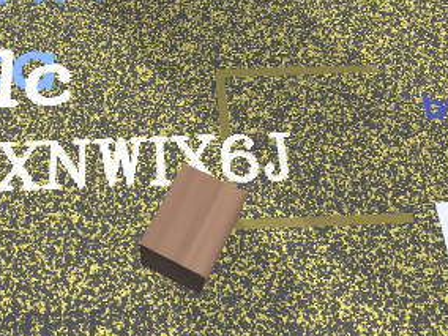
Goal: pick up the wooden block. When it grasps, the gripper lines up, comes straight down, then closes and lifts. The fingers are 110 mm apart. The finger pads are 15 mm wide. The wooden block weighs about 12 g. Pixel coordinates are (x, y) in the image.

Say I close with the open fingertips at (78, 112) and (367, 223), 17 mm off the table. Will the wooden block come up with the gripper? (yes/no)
no
